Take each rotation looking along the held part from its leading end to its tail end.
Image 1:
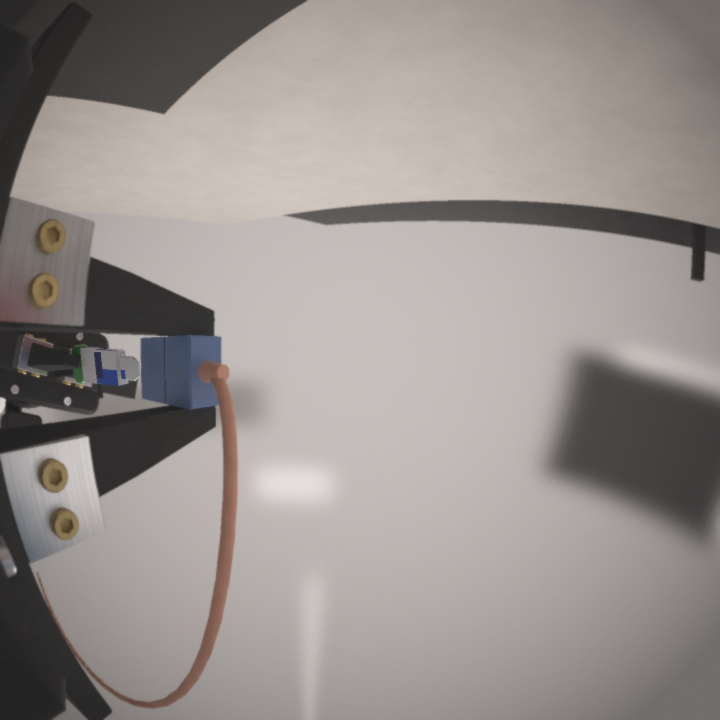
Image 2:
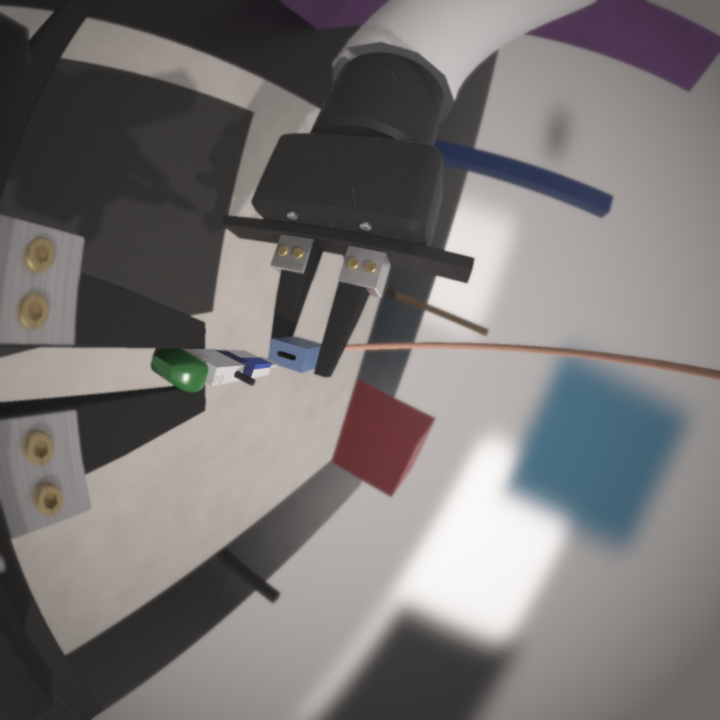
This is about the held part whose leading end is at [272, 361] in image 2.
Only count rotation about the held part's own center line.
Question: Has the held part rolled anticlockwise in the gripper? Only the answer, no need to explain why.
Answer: Yes
